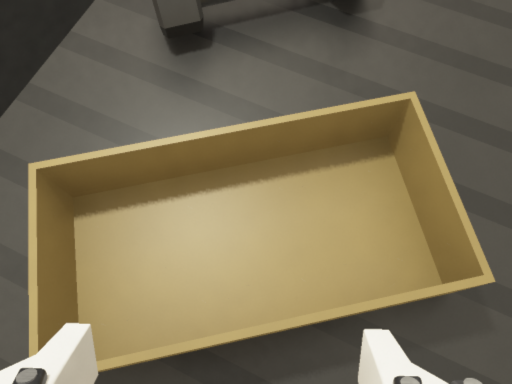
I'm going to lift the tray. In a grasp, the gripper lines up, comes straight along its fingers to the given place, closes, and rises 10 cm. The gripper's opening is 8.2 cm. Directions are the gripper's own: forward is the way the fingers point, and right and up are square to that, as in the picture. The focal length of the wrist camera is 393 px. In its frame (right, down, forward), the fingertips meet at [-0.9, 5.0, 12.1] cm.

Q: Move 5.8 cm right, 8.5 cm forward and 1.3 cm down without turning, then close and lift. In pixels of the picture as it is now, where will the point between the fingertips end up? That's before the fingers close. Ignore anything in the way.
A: [353, 258]

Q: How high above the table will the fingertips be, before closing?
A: 3.3 cm

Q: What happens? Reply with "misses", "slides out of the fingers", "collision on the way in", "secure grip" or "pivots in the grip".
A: collision on the way in

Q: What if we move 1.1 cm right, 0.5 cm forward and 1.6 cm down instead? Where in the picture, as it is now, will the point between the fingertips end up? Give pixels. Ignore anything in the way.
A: [262, 382]

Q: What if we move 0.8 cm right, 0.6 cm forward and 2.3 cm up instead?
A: [254, 277]

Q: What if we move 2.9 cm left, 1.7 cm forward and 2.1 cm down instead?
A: [153, 364]

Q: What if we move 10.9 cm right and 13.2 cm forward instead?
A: [420, 205]

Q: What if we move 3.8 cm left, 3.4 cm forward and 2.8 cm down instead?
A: [144, 347]

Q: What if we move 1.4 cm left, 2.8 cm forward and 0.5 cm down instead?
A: [195, 310]

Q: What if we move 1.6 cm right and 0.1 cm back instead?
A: [278, 356]
